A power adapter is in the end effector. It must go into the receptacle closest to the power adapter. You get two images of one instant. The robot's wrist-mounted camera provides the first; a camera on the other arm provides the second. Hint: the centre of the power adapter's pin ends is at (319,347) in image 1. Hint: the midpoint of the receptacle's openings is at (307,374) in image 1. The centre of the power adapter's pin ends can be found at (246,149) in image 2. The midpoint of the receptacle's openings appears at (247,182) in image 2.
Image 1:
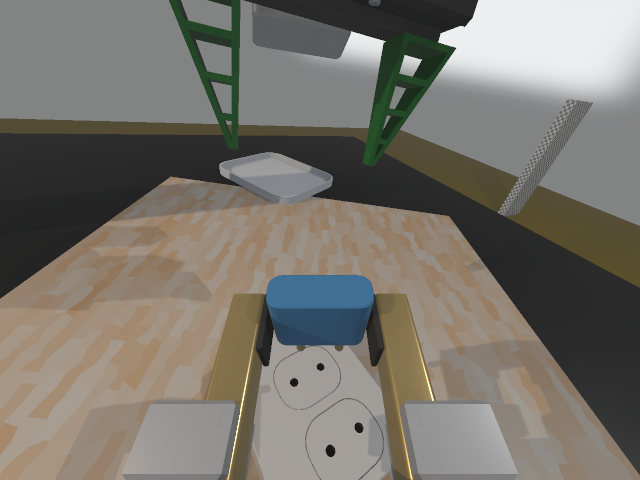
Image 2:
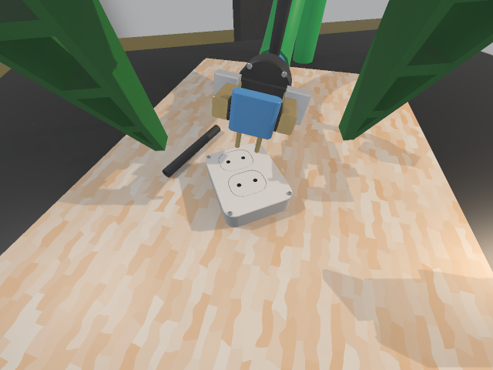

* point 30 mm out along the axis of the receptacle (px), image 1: (313,347)
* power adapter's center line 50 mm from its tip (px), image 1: (319,290)
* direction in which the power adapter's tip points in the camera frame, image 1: [0.00, 0.71, 0.70]
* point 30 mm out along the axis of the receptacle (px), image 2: (247,163)
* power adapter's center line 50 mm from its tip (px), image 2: (257,95)
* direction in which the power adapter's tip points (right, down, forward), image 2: [-0.16, 0.70, 0.69]
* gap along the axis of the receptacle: 41 mm
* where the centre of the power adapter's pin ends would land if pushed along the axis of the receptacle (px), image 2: (246,177)
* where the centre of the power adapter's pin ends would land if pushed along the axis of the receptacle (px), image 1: (310,386)
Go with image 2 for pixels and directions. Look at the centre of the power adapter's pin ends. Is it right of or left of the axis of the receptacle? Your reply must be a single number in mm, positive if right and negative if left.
-1
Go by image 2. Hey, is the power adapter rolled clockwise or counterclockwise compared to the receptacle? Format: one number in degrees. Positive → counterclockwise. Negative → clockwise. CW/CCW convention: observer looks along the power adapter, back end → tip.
-32.7
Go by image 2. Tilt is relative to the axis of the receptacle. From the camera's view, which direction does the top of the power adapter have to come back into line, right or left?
Left
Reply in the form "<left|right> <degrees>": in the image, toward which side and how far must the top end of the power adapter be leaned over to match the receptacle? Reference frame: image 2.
left 9.2
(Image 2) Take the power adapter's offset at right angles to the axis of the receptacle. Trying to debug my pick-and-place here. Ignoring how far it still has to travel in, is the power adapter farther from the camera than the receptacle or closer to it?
Farther
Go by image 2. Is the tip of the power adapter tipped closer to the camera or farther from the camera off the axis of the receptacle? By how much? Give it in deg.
closer, 7.4 degrees
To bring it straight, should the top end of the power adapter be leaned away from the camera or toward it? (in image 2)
Lean it 7.4 degrees toward the camera.
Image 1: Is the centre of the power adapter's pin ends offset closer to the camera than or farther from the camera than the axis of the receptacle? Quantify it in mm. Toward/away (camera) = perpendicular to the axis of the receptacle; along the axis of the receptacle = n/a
closer, 6 mm
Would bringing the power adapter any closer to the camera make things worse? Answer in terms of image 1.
Yes
